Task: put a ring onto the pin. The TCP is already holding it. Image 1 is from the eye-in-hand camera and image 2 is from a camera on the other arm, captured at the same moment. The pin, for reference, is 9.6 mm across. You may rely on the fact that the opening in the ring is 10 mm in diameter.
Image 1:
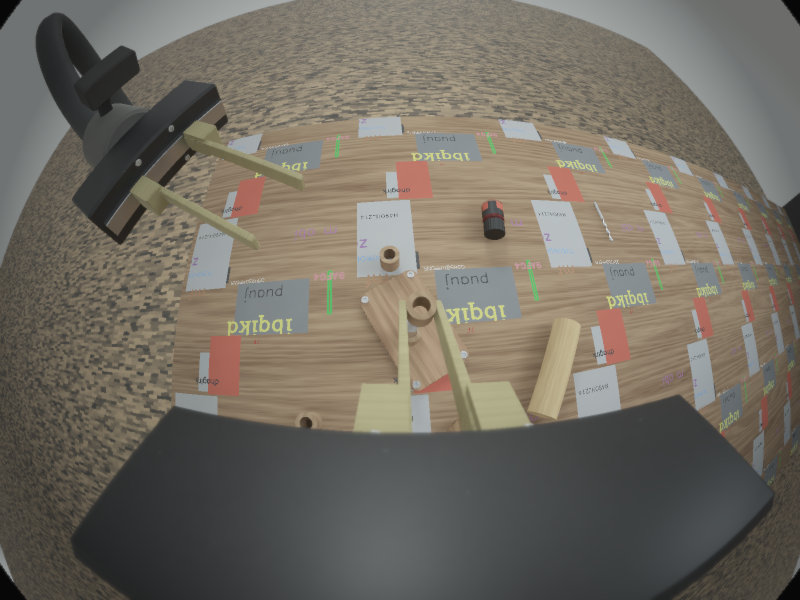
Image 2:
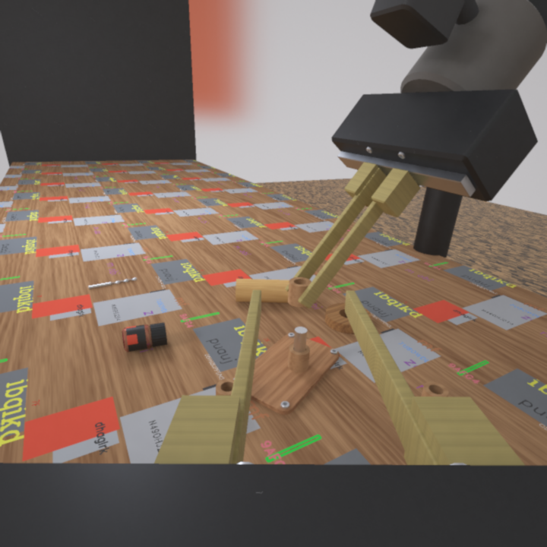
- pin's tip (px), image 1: (411, 325)
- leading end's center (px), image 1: (419, 313)
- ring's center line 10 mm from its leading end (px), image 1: (420, 308)
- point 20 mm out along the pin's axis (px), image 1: (412, 317)
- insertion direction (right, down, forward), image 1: [-0.01, 0.34, 0.94]
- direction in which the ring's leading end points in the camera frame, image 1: [-0.01, 0.34, 0.94]
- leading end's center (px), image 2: (298, 302)
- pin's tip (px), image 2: (301, 329)
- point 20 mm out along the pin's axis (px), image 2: (302, 307)
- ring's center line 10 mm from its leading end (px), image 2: (299, 290)
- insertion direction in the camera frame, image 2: [-0.05, 0.91, 0.42]
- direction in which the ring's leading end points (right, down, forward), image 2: [-0.05, 0.91, 0.42]
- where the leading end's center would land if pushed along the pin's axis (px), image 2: (296, 327)
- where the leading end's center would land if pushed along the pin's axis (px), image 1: (417, 323)
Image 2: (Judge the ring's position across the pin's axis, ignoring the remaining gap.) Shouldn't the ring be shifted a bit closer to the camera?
Yes
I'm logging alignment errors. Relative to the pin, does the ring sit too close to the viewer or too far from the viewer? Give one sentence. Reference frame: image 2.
It sits too far from the viewer.
